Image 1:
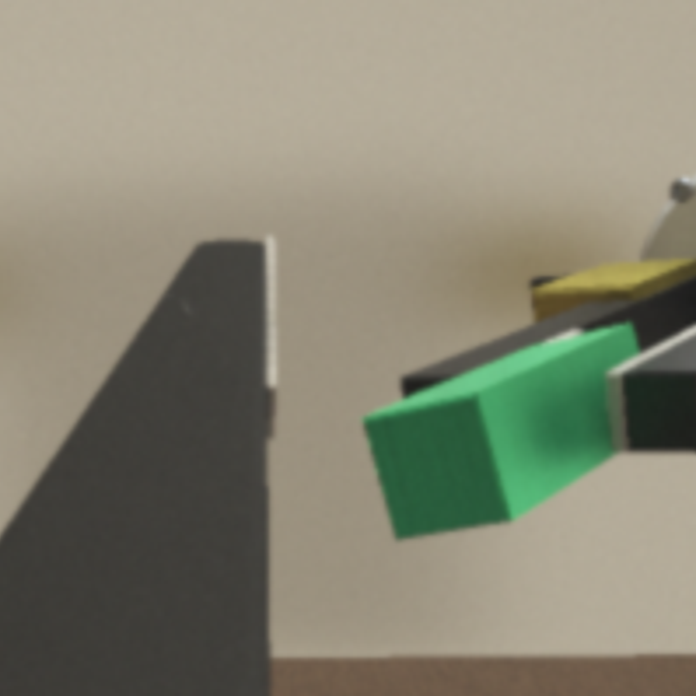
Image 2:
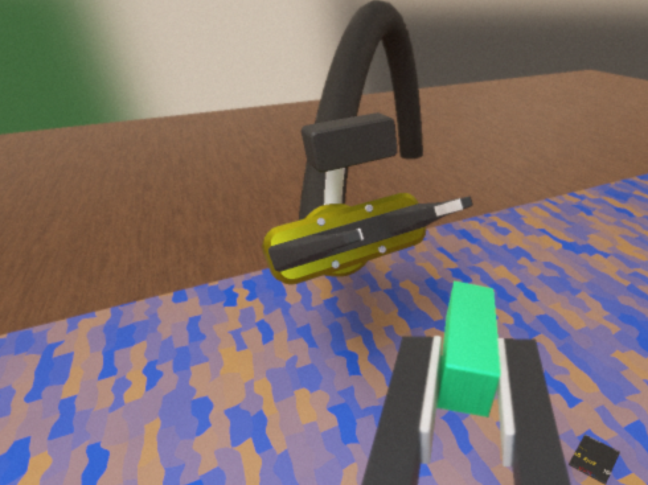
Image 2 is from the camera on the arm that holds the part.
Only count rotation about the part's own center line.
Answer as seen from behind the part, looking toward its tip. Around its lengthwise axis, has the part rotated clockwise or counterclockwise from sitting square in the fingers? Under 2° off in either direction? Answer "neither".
clockwise

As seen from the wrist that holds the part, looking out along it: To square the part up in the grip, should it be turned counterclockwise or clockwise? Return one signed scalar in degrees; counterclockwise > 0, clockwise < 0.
11
